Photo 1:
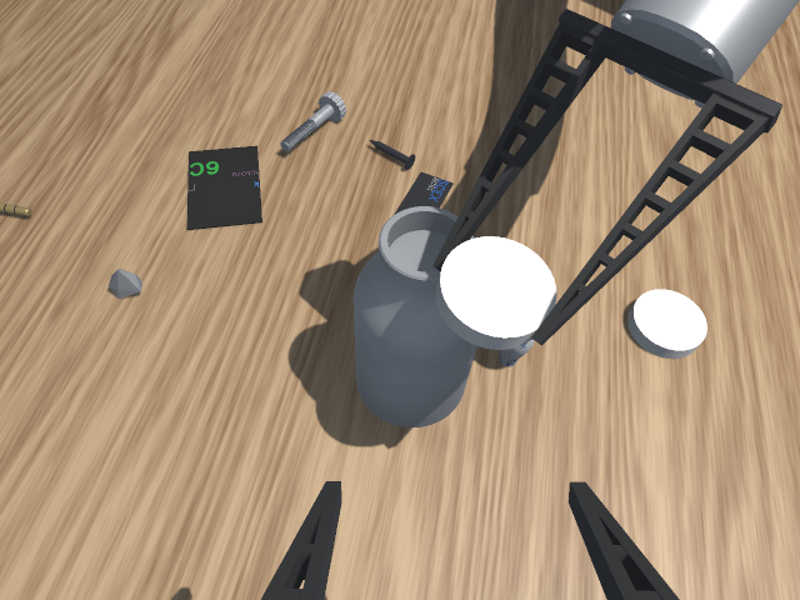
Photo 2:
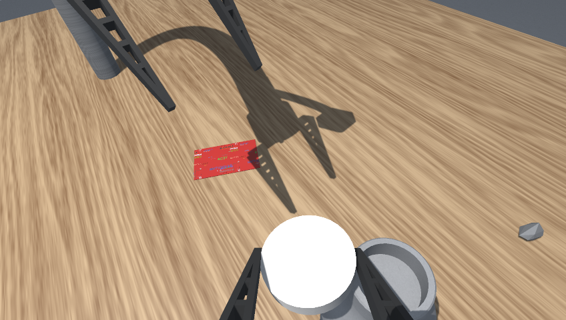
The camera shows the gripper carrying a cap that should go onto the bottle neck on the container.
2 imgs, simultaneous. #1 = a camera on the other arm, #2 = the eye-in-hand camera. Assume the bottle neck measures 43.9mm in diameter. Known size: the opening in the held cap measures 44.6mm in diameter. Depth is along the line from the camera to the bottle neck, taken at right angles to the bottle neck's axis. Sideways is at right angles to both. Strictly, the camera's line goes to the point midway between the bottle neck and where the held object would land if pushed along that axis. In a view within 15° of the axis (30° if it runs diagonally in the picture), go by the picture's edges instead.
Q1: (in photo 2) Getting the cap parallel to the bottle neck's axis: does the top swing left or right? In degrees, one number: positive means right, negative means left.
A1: +5
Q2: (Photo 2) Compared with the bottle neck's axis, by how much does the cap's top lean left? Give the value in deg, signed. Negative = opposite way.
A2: +5
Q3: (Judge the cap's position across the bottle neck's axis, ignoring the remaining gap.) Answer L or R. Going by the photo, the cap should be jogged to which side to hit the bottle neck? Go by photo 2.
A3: R
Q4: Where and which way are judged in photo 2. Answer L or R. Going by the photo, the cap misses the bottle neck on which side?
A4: L
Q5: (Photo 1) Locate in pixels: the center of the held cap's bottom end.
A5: (492, 298)
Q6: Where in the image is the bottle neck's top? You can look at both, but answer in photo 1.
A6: (427, 240)
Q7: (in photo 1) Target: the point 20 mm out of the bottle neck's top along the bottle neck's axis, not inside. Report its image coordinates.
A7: (430, 210)
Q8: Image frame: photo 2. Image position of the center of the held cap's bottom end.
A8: (309, 265)
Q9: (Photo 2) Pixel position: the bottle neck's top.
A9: (391, 275)
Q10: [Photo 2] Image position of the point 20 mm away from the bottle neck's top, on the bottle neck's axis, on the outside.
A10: (399, 259)
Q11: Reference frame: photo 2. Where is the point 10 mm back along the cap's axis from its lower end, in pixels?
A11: (307, 257)
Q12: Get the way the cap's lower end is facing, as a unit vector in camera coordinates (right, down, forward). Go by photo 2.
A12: [0.17, 0.66, 0.73]
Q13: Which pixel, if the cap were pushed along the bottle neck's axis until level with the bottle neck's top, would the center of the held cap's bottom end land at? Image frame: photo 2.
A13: (309, 267)
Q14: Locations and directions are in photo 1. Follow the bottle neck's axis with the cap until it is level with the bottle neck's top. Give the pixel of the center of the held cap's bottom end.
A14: (491, 301)
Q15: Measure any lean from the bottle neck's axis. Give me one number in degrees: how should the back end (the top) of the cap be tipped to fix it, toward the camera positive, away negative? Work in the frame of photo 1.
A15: -3°
